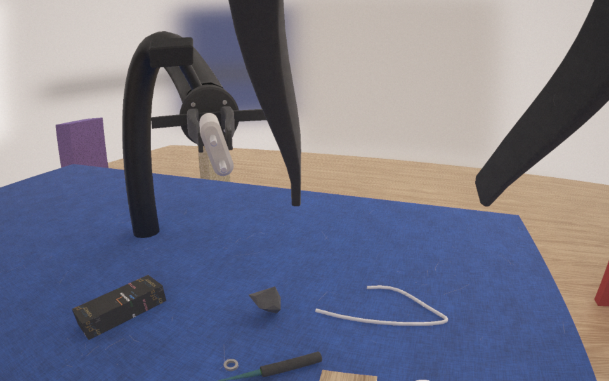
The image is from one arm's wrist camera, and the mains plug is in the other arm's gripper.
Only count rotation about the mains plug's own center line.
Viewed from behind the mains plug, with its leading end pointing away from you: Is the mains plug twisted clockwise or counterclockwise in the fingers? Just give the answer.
clockwise
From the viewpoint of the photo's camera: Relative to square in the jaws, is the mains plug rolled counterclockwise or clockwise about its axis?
counterclockwise
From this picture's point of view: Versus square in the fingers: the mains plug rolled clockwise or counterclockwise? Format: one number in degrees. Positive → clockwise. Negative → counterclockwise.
-16
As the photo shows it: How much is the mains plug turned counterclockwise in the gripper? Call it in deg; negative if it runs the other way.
16
